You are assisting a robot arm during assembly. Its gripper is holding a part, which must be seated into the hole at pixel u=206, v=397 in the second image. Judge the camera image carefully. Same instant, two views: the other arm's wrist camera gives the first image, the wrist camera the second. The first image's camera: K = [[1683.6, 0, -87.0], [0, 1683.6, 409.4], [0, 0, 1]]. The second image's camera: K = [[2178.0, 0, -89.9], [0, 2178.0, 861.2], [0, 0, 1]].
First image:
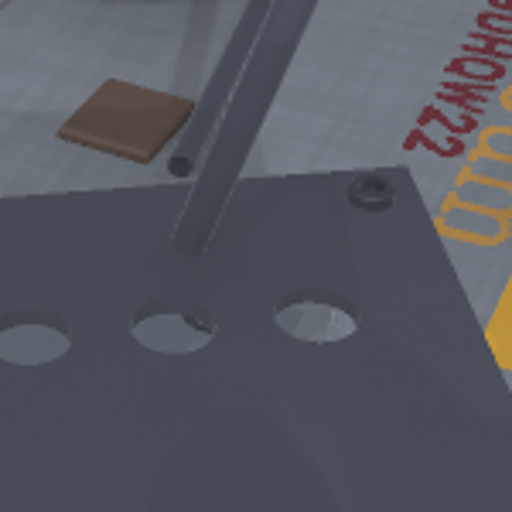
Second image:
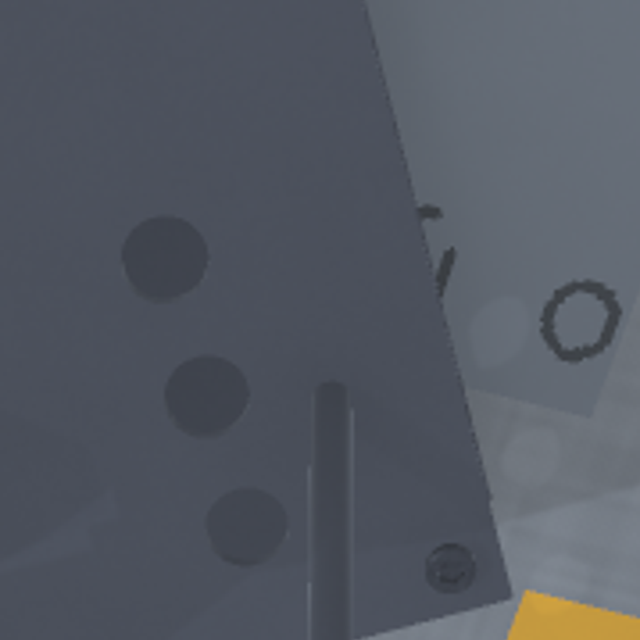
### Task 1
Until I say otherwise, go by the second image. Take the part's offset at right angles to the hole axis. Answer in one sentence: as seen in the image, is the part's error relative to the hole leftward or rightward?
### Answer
Its error is rightward.
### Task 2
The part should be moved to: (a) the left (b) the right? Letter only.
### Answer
a
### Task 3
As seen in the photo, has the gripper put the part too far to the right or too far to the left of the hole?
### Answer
It has put it too far to the right.
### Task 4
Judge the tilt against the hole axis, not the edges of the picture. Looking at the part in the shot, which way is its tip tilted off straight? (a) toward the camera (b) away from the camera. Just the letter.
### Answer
a
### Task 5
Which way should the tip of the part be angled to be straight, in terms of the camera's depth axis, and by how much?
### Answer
Away from the camera, 16°
